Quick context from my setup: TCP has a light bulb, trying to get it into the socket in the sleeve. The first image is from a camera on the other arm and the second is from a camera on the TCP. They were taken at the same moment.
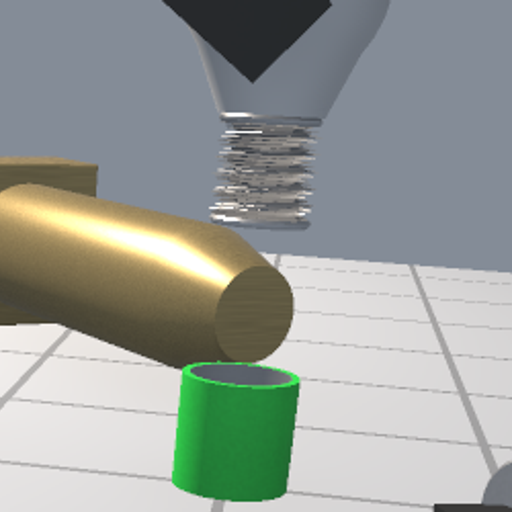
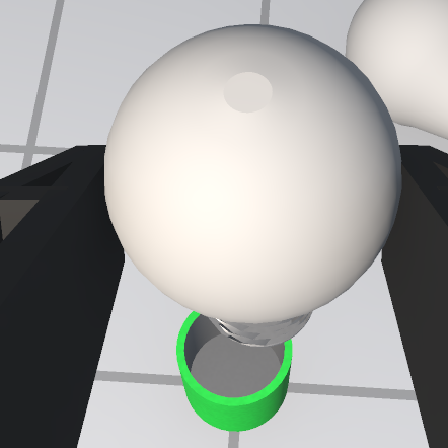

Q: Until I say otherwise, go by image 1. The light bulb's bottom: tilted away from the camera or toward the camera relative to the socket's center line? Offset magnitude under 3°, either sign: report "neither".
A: neither
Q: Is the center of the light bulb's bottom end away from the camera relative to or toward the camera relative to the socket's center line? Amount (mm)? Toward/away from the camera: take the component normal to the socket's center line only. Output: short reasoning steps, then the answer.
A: Image 1: bottom at (259, 225), socket at (241, 374)
Image 2: bottom at (260, 295), socket at (234, 348)
Let g be the gap along the axis, d the offset away from image 1's camera, and s the offset to the right in image 1
s ≈ 0.2 mm
In image 1 it looks 24.0 mm out along the axis: 0.98 g + 0.2 d = 24.0
In image 2 it looks 4.3 mm across the axis (right is positive): -0.99 d + 0.1 s = 4.3
Solving: g = 25.4 mm, d = -4.3 mm
Answer: toward, 4.3 mm
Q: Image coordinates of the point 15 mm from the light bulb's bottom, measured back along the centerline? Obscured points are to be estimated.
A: (269, 128)
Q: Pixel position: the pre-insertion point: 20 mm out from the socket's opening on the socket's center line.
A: (254, 255)
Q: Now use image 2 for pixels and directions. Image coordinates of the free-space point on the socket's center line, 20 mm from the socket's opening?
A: (231, 308)
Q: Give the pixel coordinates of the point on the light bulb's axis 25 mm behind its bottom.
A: (255, 221)
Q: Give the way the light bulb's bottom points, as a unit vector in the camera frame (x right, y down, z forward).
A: [0.03, 0.45, 0.89]
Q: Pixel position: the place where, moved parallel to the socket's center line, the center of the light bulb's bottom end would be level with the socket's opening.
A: (259, 347)
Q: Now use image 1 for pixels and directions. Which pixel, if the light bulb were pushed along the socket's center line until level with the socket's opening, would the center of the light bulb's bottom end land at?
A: (241, 379)
